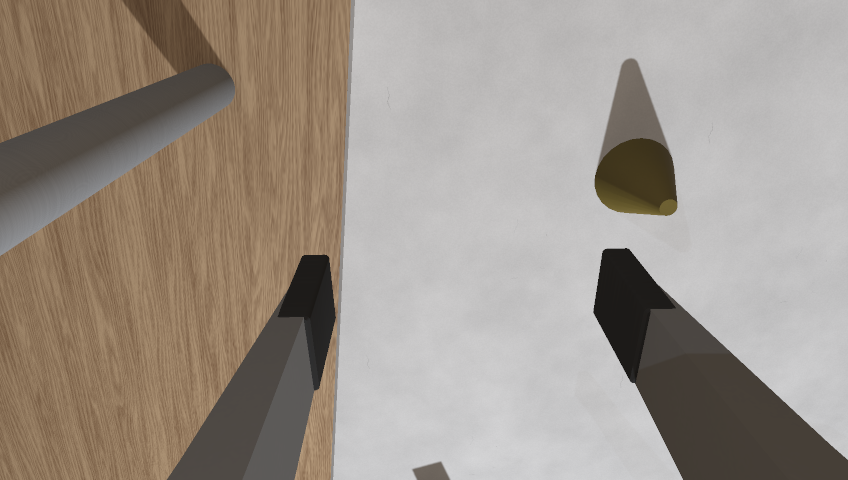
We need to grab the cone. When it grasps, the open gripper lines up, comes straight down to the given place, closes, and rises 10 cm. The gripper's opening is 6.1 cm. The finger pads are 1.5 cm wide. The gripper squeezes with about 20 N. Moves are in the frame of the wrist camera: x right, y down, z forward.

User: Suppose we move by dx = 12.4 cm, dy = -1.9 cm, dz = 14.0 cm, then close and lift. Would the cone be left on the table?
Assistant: Yes

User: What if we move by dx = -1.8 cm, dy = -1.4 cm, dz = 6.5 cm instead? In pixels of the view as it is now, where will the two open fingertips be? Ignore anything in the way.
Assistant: (313, 232) and (485, 228)
